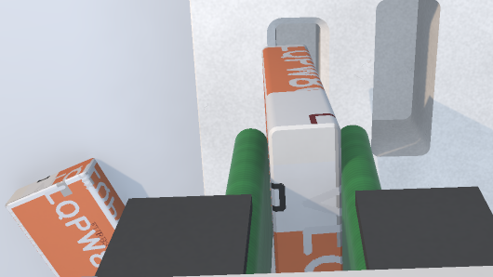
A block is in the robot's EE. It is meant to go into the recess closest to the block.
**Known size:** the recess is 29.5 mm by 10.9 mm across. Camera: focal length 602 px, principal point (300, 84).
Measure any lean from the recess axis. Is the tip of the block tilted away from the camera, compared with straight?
Yes

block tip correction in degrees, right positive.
3

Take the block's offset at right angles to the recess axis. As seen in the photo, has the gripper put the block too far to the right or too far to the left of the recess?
It has put it too far to the left.

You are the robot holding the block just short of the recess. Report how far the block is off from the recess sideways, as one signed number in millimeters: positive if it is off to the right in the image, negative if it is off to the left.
-3 mm
